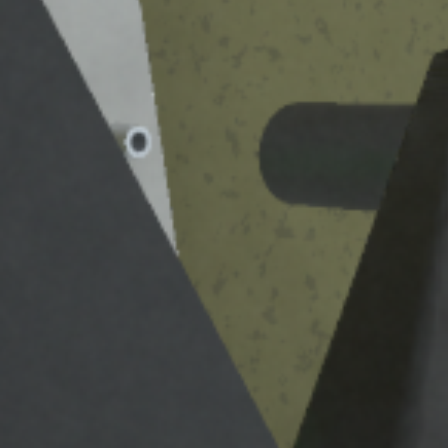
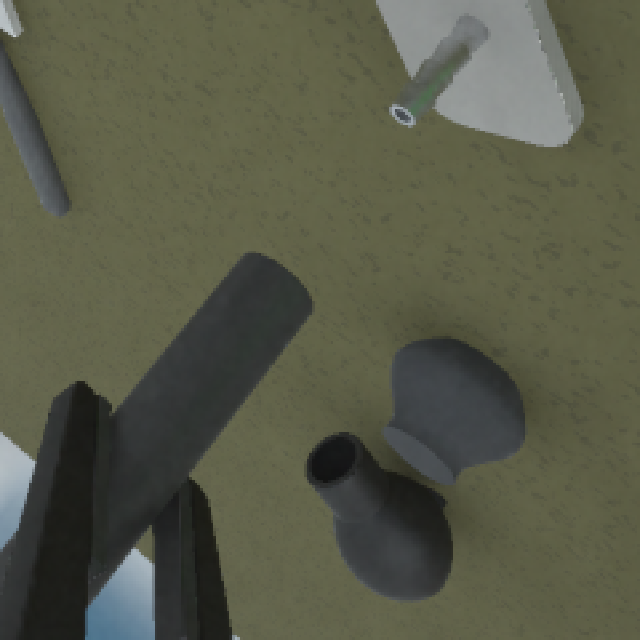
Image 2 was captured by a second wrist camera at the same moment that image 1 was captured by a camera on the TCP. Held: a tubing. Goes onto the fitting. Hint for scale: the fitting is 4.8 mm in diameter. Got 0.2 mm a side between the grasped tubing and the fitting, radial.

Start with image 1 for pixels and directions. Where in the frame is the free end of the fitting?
(138, 142)
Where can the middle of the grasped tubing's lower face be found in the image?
(296, 153)
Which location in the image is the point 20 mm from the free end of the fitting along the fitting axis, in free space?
(251, 140)
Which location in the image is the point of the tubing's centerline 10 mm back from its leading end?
(363, 156)
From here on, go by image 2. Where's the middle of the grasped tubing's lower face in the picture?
(278, 282)
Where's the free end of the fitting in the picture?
(402, 115)
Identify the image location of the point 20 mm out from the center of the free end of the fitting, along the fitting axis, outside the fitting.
(312, 226)
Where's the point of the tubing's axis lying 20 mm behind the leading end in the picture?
(174, 414)
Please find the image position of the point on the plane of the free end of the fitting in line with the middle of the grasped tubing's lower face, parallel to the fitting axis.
(414, 114)
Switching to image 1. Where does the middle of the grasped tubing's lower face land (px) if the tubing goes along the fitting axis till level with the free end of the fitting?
(124, 154)
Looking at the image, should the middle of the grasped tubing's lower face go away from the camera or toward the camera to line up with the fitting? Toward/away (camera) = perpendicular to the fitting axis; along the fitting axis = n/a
away
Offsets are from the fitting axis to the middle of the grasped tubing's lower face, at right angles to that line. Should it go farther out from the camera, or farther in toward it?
Farther out from the camera, 2.1 mm.
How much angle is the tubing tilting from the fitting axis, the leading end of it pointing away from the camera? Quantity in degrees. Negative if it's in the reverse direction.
2
